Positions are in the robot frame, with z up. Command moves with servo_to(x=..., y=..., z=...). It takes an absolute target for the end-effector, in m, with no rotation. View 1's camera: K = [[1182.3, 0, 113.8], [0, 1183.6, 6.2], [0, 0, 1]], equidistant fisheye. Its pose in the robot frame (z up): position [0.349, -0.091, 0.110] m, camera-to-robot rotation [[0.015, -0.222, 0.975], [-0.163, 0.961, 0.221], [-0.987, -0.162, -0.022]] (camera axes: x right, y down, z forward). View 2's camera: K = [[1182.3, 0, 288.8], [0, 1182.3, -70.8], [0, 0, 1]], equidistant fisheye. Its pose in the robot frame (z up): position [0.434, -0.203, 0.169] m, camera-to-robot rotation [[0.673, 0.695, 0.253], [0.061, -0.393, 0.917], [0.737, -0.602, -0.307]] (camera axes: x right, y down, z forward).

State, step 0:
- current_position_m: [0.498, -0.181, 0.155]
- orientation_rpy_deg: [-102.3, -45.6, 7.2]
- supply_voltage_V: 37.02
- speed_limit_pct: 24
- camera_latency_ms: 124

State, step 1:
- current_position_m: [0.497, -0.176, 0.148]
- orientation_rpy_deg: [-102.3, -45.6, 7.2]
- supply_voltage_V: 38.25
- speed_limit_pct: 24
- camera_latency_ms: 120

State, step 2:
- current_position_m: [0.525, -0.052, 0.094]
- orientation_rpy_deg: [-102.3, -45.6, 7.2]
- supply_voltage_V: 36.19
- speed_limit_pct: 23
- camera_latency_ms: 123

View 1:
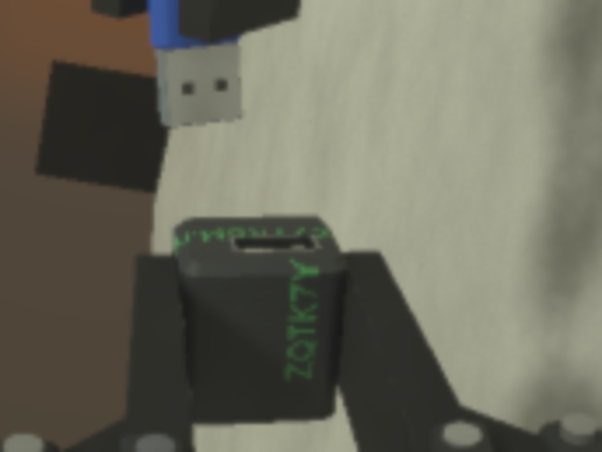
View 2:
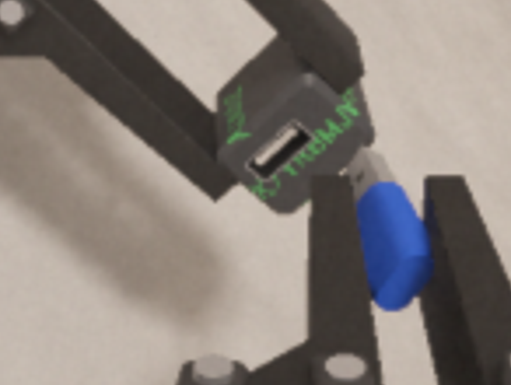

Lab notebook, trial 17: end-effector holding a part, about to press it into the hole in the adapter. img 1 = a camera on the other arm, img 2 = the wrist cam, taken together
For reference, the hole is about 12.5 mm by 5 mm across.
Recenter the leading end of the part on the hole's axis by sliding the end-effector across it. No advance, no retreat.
servo_to(x=0.520, y=-0.054, z=0.083)
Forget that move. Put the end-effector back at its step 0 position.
servo_to(x=0.498, y=-0.181, z=0.155)
